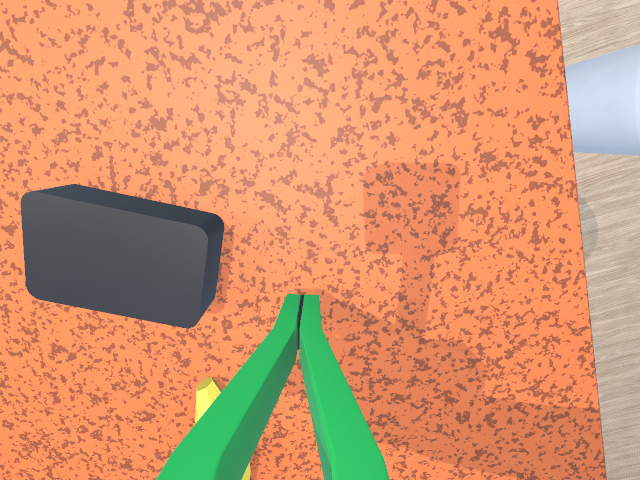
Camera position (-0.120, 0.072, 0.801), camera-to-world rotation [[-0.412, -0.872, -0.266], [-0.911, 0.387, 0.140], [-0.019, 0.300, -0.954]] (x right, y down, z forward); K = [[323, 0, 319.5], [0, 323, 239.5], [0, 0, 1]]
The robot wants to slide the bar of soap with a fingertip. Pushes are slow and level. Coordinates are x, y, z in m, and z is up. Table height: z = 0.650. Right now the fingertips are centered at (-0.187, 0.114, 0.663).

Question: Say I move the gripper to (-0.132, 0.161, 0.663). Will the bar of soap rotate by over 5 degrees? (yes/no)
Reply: yes

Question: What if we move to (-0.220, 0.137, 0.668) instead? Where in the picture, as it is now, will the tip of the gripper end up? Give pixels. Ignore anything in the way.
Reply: (287, 384)

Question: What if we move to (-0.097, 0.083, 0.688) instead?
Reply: (265, 84)

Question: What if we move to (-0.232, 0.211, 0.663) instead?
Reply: (181, 436)

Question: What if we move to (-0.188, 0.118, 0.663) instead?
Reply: (296, 313)
